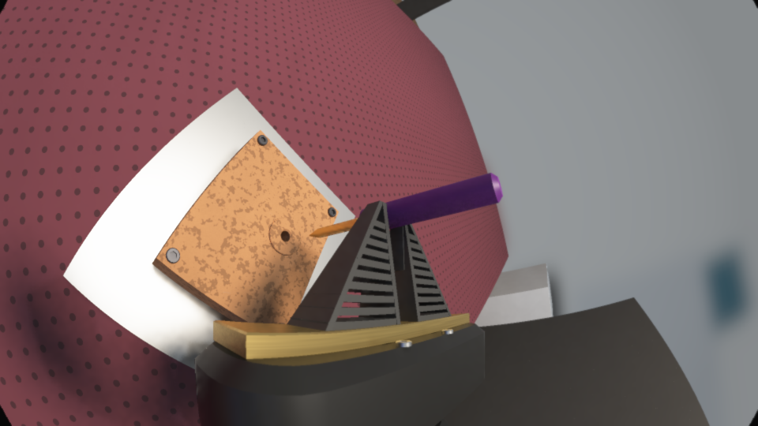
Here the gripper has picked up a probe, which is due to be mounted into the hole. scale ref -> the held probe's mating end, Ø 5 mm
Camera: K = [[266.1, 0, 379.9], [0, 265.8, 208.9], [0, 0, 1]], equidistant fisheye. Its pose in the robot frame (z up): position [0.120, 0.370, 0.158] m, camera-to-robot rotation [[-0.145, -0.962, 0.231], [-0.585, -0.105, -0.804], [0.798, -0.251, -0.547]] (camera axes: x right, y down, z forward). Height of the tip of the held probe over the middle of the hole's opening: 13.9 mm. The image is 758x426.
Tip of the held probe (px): x=309, y=235
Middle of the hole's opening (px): x=286, y=235
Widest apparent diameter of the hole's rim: 12 px
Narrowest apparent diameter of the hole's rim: 9 px
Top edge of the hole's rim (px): x=284, y=230
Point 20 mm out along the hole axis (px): x=307, y=228
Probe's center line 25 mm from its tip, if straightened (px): x=342, y=225
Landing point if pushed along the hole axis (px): x=294, y=240
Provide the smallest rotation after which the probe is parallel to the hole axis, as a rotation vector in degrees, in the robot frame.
[-3, 1, 0]
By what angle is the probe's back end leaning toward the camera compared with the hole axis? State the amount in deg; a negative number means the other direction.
-3
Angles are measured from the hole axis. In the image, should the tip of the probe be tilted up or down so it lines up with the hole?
down
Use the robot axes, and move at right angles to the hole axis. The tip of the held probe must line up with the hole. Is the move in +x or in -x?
+x
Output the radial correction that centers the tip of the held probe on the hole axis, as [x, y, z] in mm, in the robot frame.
[2.1, 5.8, 0.0]
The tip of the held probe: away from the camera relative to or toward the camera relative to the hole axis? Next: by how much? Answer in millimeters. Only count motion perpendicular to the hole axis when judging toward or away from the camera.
5.0 mm away
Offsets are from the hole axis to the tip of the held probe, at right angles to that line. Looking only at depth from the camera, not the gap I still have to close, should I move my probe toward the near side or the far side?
Toward the near side.
